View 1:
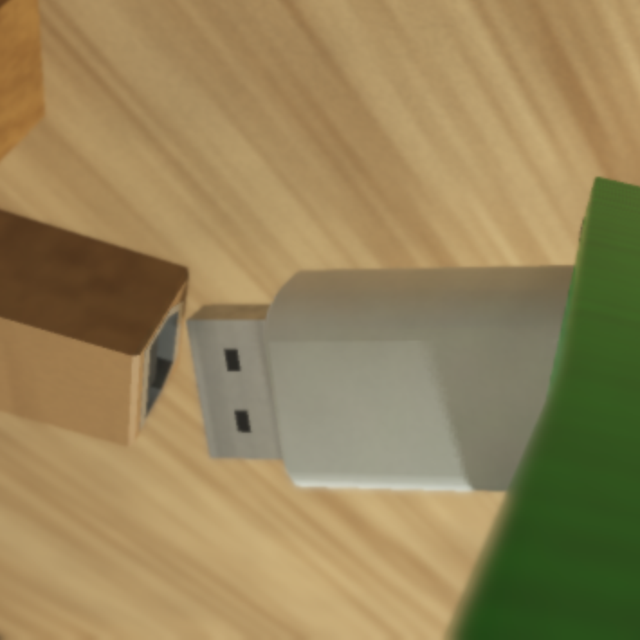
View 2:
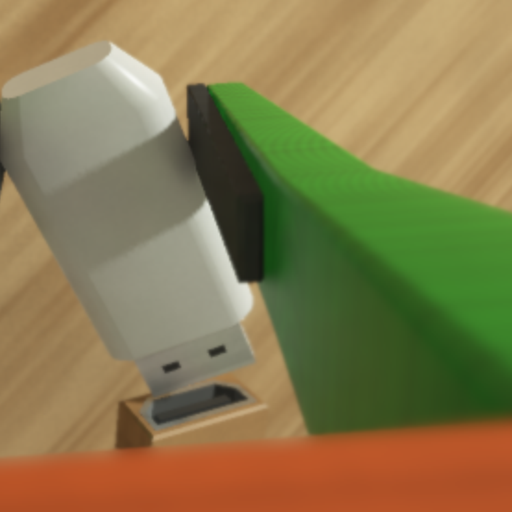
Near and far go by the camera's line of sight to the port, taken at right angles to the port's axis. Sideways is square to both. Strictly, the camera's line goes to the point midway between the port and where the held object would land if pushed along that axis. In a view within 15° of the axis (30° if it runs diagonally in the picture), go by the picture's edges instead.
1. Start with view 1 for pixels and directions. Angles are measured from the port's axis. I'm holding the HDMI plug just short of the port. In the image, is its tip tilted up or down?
Down
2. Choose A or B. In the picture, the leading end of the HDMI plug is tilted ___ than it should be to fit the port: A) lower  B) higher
A
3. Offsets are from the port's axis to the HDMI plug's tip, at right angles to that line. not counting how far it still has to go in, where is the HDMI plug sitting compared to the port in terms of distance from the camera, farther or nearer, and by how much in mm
farther, 1.1 mm
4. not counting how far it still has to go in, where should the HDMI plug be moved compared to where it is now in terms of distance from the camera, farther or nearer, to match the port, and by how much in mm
nearer, 1.1 mm
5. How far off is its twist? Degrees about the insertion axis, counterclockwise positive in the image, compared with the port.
-26
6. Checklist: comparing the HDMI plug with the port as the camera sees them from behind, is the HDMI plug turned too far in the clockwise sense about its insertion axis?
Yes
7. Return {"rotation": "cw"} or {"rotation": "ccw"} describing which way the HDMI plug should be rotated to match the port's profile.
{"rotation": "ccw"}
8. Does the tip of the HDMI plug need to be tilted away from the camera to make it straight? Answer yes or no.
no
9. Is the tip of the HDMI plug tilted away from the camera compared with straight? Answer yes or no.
yes
